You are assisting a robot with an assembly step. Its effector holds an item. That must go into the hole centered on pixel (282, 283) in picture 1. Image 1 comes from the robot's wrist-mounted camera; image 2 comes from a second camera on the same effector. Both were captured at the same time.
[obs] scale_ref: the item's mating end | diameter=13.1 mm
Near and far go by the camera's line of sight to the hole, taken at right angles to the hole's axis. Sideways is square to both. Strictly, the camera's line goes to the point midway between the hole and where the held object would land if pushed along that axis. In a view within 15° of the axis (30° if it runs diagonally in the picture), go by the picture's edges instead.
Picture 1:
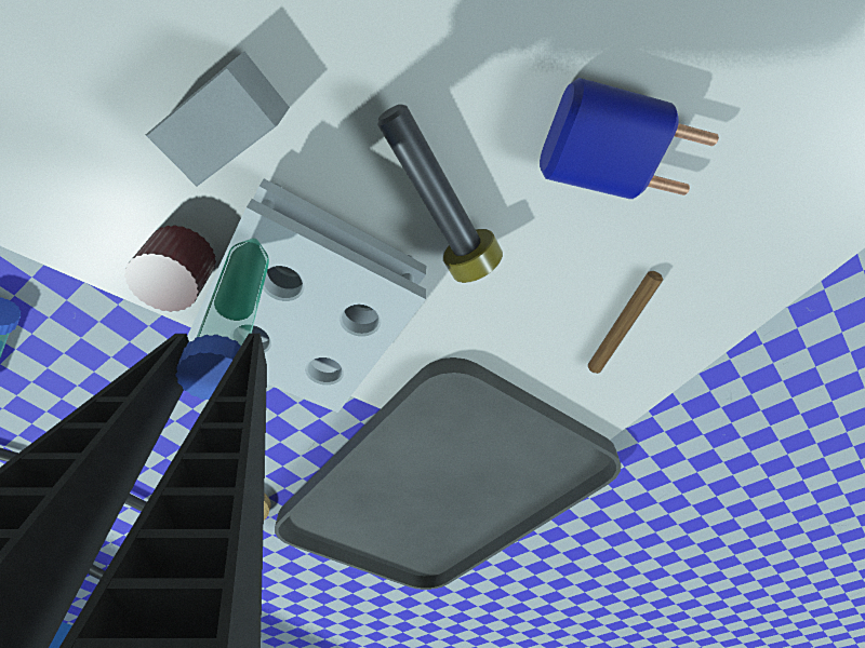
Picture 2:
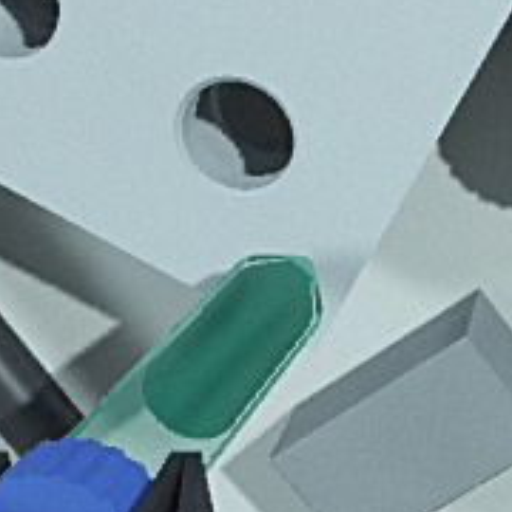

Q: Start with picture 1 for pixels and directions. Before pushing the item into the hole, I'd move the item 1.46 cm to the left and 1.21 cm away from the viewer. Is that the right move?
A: Not yet. That move goes the wrong way. Swing the item's tail end 5° to the left and 4° away from the viewer, pivoting on its tip. Move the item 1.46 cm to the right and 1.21 cm away from the viewer. Then slide it straight in.

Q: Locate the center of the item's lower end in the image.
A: (254, 242)

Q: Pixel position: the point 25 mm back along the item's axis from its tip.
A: (242, 280)

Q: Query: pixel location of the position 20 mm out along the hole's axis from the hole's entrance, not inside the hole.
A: (269, 316)

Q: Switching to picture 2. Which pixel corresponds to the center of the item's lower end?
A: (302, 266)

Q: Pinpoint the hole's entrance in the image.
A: (236, 138)

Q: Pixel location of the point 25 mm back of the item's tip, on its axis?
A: (234, 345)

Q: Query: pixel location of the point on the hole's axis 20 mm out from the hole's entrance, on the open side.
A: (191, 186)

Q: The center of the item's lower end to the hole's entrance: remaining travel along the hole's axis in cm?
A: 0.03 cm

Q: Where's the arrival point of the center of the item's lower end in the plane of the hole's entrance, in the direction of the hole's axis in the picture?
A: (303, 265)

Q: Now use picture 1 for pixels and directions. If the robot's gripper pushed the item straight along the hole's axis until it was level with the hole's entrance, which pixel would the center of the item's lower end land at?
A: (254, 241)

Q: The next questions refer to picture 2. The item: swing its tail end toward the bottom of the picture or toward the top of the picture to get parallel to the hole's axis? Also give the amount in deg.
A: 1° up

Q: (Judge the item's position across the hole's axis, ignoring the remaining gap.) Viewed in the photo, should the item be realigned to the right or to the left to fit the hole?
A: Left
